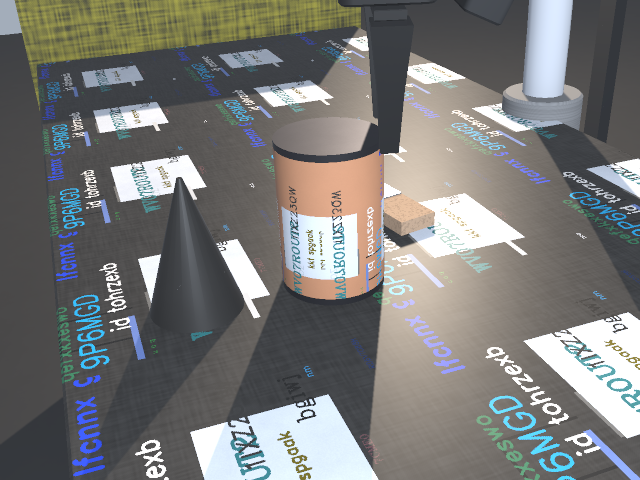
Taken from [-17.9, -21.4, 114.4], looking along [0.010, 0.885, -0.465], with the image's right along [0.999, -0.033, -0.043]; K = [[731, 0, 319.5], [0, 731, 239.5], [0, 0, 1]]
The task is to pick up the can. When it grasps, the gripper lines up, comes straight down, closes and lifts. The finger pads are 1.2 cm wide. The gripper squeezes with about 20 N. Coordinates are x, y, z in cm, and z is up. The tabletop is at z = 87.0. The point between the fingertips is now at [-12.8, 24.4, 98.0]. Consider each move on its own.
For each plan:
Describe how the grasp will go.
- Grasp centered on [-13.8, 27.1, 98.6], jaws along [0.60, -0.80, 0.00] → The fingers miss it, and close on air.
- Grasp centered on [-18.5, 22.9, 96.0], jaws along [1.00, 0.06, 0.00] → A finger hits the can on the way in.
